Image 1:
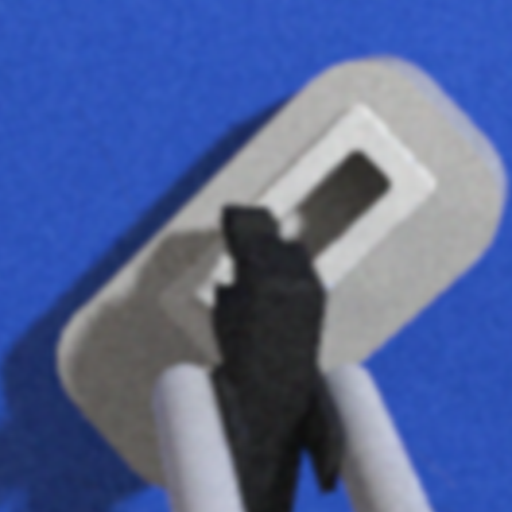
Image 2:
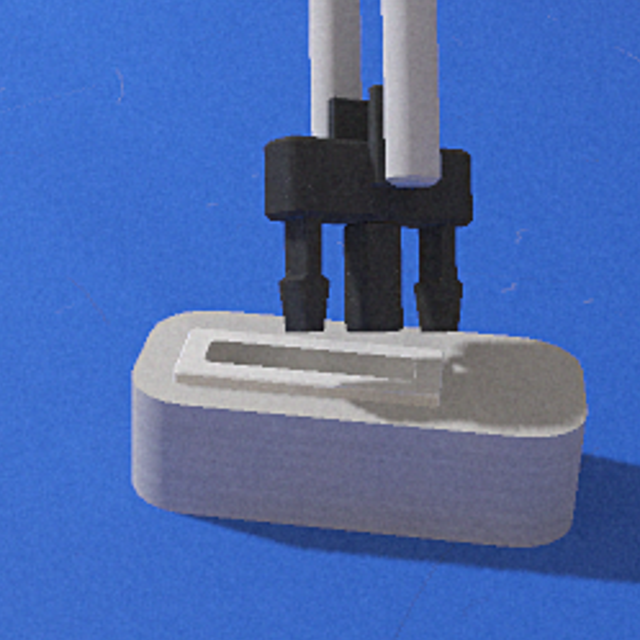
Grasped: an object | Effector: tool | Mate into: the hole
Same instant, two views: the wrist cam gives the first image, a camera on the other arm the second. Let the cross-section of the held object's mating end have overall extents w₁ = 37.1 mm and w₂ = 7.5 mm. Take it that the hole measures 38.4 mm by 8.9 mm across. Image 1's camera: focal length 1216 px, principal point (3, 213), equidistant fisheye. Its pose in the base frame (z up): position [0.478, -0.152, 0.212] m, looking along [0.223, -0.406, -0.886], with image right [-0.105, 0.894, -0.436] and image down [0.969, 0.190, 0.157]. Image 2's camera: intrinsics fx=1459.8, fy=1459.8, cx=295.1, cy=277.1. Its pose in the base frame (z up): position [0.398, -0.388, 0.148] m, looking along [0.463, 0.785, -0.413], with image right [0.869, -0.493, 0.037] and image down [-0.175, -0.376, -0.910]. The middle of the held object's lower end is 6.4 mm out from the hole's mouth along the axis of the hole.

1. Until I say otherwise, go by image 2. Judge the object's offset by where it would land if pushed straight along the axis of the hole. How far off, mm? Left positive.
-11.0 mm
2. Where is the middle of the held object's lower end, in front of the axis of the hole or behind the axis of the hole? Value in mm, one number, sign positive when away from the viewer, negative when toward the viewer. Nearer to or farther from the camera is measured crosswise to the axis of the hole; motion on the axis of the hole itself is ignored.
-0.2
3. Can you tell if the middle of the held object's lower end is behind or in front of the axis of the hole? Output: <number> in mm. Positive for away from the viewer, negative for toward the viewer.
-0.2
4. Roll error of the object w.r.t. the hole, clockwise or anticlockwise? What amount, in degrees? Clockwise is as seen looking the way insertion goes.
40° anticlockwise
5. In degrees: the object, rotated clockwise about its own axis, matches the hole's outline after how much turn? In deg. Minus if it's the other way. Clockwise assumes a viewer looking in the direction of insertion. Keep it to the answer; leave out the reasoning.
40
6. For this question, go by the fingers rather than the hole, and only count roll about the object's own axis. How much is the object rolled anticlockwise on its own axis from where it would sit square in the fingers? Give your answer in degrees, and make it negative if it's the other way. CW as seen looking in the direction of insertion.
0
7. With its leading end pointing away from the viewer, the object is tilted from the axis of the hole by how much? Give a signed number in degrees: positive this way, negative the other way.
-28
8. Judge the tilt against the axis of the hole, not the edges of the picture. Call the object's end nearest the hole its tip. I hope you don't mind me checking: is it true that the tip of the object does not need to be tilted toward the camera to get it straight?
Yes
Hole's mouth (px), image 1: (291, 245)
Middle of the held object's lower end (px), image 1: (235, 301)
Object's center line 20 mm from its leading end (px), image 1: (256, 367)
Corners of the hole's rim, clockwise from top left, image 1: (191, 302), (357, 143), (396, 185), (227, 341)
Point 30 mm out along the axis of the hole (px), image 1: (243, 285)
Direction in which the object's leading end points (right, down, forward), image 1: [0.02, -0.41, 0.91]
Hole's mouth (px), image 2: (311, 359)
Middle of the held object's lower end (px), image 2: (374, 332)
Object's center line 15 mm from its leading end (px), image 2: (372, 248)
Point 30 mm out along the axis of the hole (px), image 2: (318, 206)
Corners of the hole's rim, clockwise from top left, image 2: (211, 339), (418, 358), (415, 381), (202, 361)
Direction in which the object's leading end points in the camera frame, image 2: [0.02, 1.00, -0.07]
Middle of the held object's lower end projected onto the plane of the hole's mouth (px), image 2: (372, 363)
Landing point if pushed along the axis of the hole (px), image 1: (246, 292)
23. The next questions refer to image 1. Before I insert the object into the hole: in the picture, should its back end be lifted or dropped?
Lifted
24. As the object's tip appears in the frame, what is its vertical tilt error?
Tip tilted up
